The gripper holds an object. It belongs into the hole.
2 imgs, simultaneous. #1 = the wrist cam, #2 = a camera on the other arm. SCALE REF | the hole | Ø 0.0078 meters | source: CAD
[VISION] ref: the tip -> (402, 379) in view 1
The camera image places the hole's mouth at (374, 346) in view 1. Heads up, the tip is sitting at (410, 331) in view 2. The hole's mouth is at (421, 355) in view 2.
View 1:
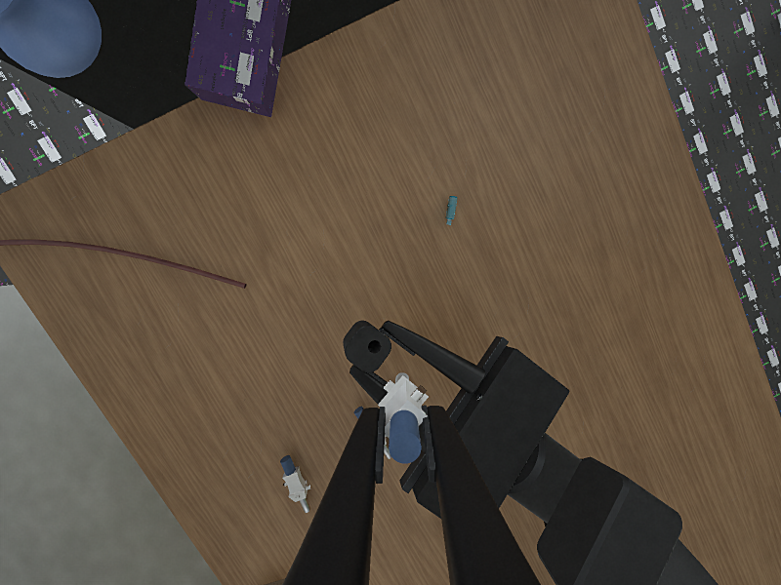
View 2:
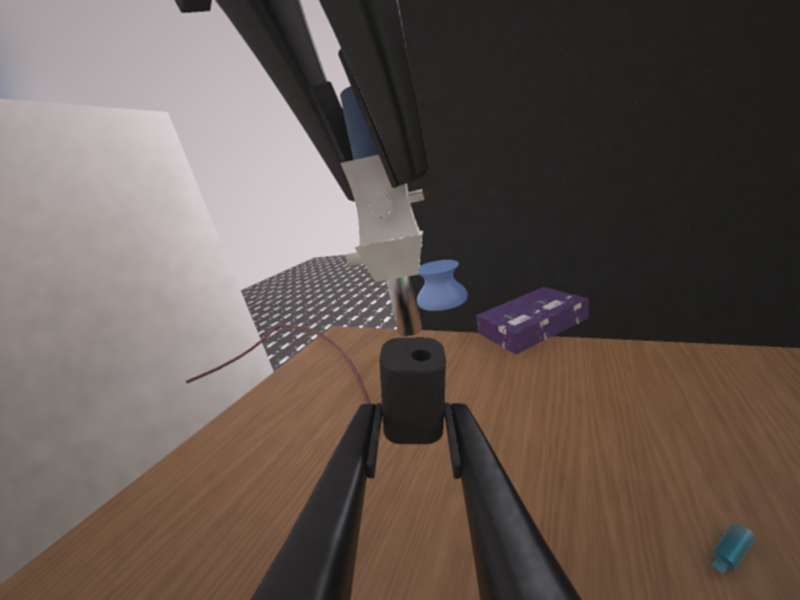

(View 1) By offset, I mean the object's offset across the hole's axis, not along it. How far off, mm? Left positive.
-12 mm
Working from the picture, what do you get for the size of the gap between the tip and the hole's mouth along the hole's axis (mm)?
20 mm
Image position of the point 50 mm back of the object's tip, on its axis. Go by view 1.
(404, 425)
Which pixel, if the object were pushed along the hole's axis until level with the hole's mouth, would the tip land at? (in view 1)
(394, 369)
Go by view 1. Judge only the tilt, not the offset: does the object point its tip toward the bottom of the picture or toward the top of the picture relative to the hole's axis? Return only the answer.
Up
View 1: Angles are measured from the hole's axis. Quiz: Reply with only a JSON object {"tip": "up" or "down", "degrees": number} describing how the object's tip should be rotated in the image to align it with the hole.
{"tip": "down", "degrees": 3}
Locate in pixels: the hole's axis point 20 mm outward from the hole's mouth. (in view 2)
(421, 306)
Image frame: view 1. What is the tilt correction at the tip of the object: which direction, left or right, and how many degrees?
Left, 12°
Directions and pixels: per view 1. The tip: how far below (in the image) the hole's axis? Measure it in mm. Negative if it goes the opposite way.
14
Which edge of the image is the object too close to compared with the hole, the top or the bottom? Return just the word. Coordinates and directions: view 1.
bottom
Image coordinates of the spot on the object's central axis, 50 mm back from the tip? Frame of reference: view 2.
(373, 152)
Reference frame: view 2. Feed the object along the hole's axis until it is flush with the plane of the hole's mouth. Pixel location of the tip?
(410, 387)
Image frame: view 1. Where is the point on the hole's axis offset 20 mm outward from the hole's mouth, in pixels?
(379, 353)
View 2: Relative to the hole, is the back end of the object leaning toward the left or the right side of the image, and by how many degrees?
Toward the left side, 10 degrees
